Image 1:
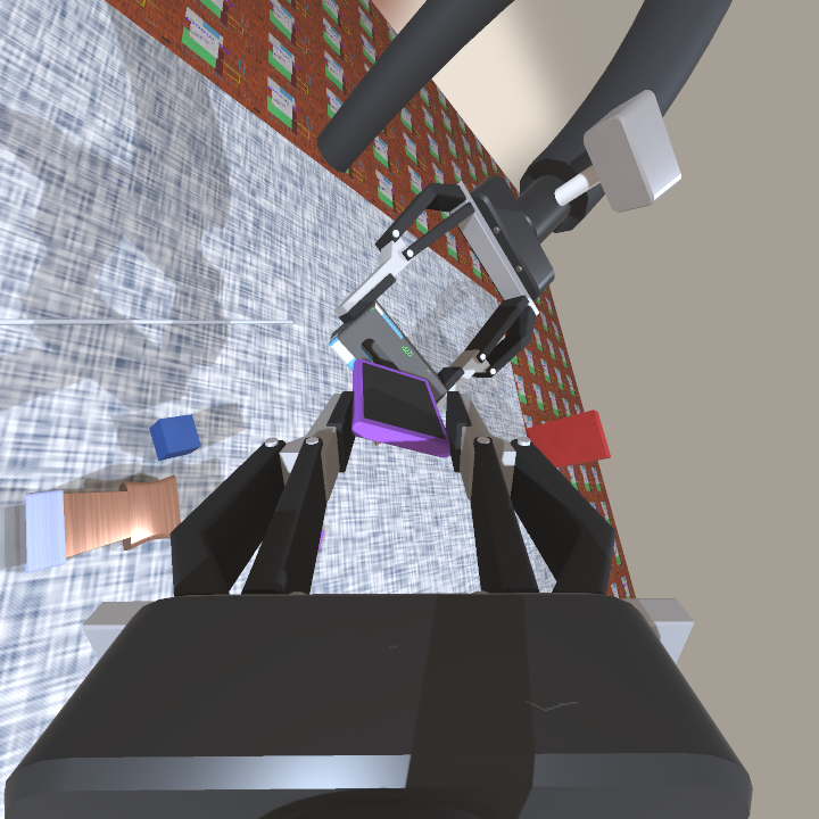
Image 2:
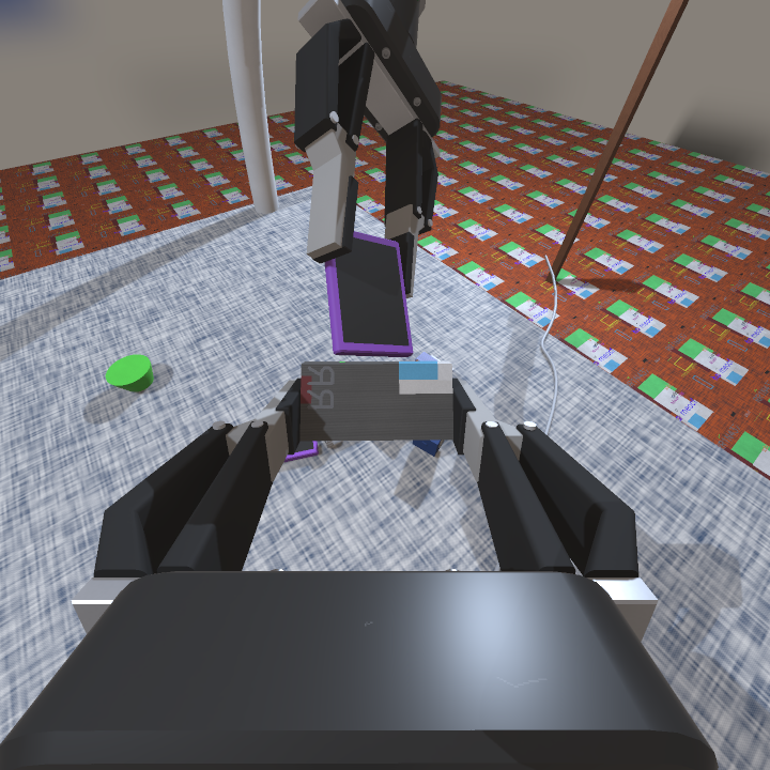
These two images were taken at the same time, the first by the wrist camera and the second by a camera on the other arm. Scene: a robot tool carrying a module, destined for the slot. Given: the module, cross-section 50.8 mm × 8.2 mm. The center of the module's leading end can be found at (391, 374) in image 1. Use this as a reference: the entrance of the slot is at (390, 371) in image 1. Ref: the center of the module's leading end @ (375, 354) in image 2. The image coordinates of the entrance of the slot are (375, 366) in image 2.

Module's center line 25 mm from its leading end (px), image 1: (395, 392)
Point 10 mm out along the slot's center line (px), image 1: (391, 375)
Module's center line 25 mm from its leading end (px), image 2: (370, 313)
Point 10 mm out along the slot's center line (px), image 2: (375, 349)
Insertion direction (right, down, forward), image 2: [0.01, 1.00, -0.08]
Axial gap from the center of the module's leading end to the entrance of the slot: 6.6 mm
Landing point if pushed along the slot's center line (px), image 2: (375, 366)
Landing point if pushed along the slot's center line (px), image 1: (390, 371)
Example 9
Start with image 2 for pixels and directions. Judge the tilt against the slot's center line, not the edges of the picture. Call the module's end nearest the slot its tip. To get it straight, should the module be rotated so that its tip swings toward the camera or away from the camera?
Away from the camera
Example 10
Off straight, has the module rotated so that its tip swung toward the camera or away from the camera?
Toward the camera
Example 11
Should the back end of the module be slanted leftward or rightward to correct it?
It should be slanted rightward.
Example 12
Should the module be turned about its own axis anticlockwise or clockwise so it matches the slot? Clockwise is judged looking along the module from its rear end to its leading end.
Clockwise
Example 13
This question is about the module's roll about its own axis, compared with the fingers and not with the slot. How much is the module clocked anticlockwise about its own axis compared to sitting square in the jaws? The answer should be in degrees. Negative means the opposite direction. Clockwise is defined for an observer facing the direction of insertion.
-22
